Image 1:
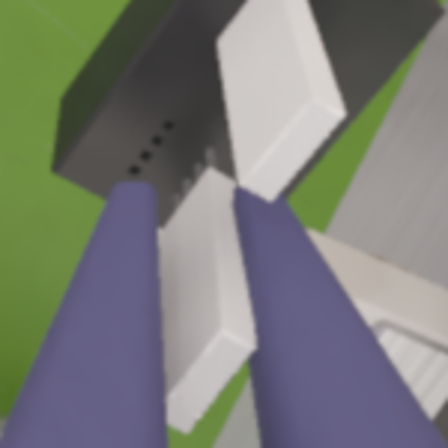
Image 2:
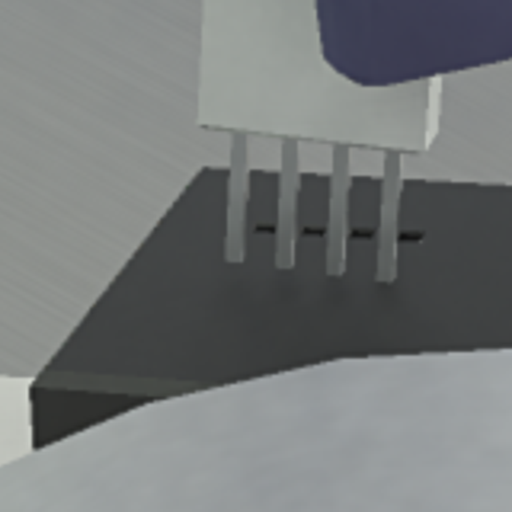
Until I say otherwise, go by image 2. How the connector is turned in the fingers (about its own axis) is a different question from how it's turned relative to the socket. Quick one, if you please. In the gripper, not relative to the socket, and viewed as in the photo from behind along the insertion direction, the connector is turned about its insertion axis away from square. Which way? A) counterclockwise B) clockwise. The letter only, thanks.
B
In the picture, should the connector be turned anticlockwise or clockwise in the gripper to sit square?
anticlockwise
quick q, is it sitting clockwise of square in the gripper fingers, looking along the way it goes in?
yes
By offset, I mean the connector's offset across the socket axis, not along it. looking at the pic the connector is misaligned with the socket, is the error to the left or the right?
to the left
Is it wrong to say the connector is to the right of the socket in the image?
Yes
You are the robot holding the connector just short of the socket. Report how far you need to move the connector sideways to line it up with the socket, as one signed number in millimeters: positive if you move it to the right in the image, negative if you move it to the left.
+1.4 mm
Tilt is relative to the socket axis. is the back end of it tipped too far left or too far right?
right
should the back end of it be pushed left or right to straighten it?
left
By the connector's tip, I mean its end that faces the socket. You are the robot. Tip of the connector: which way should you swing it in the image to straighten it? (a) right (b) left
a
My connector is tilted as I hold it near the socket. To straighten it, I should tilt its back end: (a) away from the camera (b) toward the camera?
b
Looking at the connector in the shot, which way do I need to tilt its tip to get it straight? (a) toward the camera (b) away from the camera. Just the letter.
b
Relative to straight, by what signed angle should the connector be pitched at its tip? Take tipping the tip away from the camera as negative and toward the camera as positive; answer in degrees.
-3°
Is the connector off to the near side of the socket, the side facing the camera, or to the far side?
near
